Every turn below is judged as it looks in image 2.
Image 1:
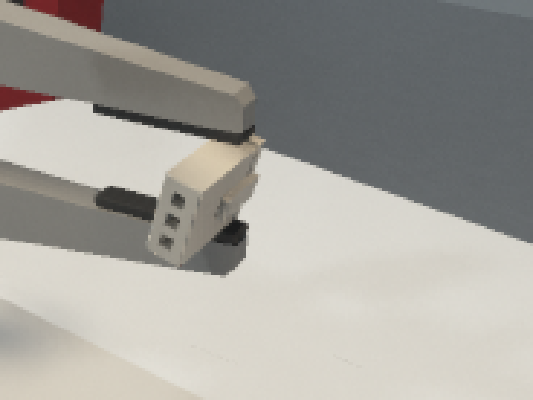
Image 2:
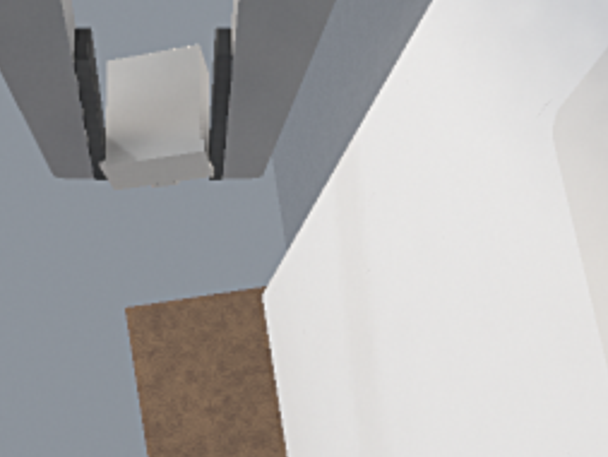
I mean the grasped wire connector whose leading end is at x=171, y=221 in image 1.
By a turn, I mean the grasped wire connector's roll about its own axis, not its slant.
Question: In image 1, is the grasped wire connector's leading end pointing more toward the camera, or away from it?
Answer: toward
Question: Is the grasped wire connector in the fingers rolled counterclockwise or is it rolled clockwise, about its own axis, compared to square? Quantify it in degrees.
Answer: 14 degrees counterclockwise
